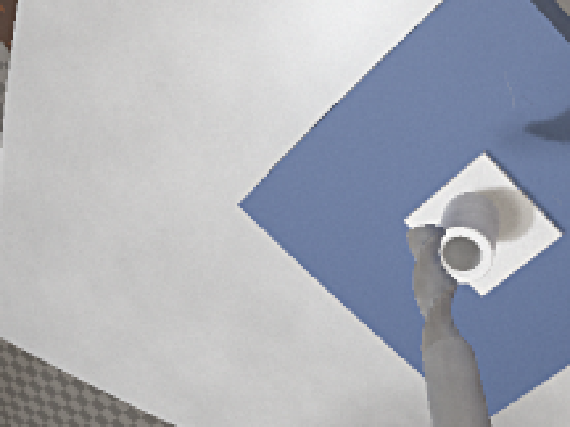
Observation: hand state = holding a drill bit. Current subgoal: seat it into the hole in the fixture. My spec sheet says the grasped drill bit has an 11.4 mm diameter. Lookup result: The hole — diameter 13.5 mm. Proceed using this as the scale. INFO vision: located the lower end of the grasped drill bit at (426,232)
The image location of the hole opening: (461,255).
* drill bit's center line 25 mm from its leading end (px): (434,277)
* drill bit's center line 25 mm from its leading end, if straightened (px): (409,276)
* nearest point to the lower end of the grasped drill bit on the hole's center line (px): (446,311)
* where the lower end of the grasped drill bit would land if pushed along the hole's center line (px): (445,184)
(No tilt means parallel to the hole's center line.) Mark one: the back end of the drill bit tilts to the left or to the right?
right
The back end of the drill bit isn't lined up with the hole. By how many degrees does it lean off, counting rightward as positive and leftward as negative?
+14°
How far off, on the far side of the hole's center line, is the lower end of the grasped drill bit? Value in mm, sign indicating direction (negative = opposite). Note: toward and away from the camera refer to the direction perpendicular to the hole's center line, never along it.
-23.3
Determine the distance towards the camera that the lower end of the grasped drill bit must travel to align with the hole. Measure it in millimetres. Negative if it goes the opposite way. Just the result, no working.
-23.3
